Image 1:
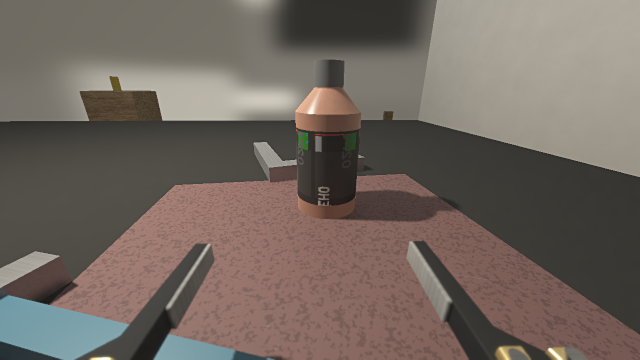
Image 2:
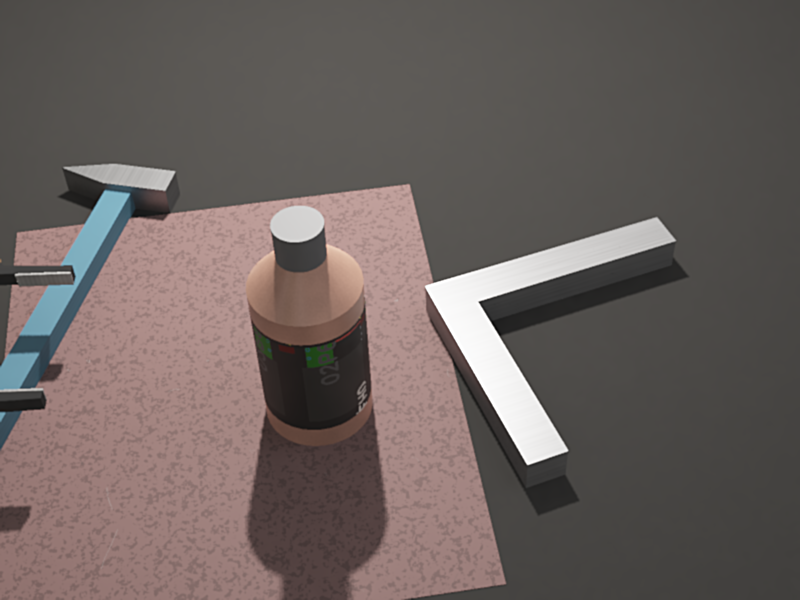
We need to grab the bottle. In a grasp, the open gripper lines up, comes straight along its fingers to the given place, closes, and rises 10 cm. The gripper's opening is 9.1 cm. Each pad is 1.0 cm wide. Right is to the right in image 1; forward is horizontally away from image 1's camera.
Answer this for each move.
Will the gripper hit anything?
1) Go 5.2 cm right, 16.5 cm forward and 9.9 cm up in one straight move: Yes.
